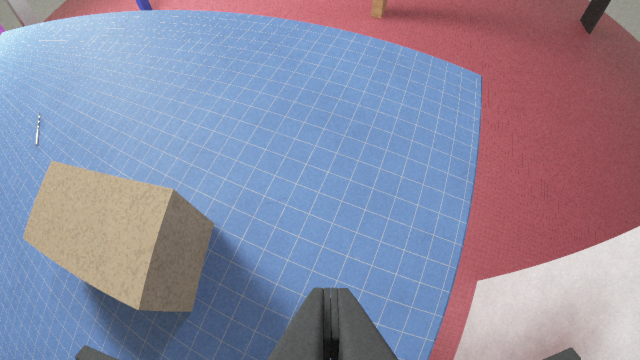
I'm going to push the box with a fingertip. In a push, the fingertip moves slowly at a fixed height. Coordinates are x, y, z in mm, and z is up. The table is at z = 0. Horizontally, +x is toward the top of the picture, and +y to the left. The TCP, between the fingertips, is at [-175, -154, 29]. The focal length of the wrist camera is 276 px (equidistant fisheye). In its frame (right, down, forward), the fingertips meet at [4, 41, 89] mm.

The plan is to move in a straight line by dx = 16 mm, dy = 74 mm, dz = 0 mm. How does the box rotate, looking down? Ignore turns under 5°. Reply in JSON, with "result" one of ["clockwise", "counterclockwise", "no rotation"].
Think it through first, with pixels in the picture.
The push goes from [330, 299] to [148, 246].
In the picture, it goes mostly left.
The center of mass is at [107, 233]. Projected to the push's height, it's at [98, 228].
The push's line passes through the center of mass.
Pushing left, through the center of mass, slides it with almost no turn.
Answer: {"result": "no rotation"}
